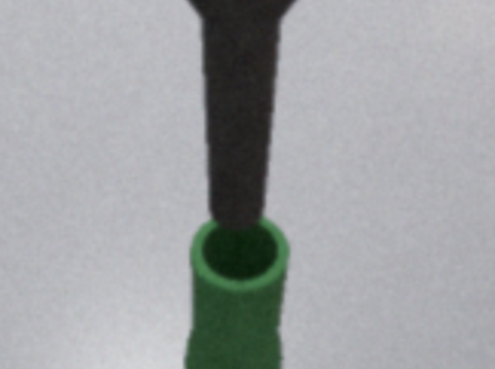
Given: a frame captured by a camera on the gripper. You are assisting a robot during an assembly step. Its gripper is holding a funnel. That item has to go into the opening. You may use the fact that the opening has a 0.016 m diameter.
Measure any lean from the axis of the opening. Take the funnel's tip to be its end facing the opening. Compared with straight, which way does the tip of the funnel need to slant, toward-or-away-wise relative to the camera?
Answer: Away from the camera
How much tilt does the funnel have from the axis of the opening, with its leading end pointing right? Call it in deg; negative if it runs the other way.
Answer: 1
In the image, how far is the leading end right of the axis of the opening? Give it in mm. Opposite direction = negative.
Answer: -1.1
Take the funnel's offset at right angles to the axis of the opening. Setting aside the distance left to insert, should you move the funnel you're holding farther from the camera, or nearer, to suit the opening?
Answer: Farther
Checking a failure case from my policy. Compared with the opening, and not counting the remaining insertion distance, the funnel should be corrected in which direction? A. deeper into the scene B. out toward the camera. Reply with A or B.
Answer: A
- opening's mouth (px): [240, 249]
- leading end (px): [236, 209]
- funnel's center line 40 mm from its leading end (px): [240, 34]
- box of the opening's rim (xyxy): [201, 219, 278, 281]
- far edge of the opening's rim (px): [241, 219]
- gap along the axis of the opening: 21.3 mm
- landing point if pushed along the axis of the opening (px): [233, 270]
